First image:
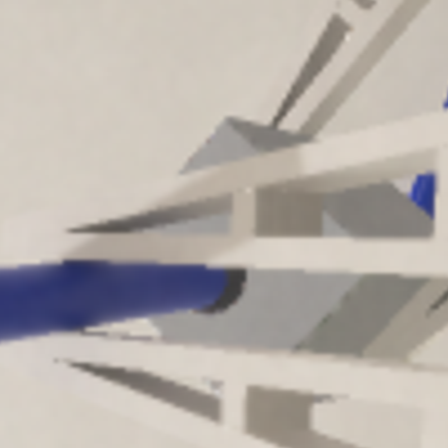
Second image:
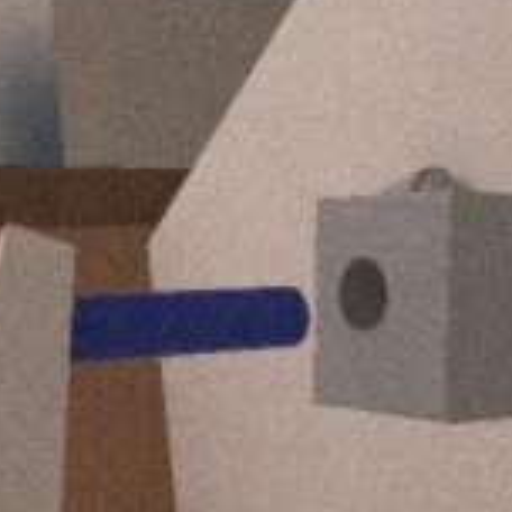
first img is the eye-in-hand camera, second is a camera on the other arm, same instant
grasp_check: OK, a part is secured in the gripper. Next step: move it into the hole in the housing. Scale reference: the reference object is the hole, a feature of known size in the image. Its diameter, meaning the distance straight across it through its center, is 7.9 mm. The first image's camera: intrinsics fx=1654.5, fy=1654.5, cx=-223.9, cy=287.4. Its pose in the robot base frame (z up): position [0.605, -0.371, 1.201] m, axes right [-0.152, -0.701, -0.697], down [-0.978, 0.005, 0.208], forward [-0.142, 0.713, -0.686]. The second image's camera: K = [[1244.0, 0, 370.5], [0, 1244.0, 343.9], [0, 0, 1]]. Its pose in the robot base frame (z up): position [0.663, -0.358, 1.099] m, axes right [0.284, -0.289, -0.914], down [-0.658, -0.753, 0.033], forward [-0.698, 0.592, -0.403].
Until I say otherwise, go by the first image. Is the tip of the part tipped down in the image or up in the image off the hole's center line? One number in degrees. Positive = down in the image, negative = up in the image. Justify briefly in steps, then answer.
Tip at (198, 277)
30 mm back along its center line: (67, 295)
If it were straight, that would be at (68, 274)
The difference has a component of 21.8 px down in the image
At about 11.5 px/mm, that's 21.8 / 11.5 = 1.9 mm
Its back end leans asin(1.9 / 30) = 4° that way, so its tip points up in the image
So: -4
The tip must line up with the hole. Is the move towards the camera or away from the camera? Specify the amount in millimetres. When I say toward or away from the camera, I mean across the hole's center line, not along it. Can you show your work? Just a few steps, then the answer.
The first image: tip at (198, 277), hole at (209, 276)
The second image: tip at (294, 316), hole at (362, 295)
Let g be the gap along the axis, d the offset away from the first image's camera, and s the offset downward in the first image
s ≈ 0.2 mm
In the first image it looks 1.1 mm out along the axis: 0.36 g + 0.93 d = 1.1
In the second image it looks 6.8 mm out along the axis: 0.78 g + 0.41 d + 0.48 s = 6.8
Solving: g = 10.0 mm, d = -2.7 mm
So: 2.7 mm away
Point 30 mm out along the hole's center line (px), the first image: (89, 272)
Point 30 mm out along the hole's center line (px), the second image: (104, 294)
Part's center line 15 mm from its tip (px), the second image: (158, 324)
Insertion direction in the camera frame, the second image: [0.77, -0.02, 0.64]
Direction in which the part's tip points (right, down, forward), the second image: [0.80, -0.06, 0.60]
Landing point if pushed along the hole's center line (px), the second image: (371, 315)
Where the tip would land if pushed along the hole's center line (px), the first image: (233, 278)
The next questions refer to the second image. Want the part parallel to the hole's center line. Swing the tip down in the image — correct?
Yes
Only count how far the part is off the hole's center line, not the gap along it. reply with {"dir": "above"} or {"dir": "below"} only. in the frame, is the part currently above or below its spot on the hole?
{"dir": "below"}
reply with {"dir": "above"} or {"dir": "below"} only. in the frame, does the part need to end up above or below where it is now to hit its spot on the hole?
{"dir": "above"}
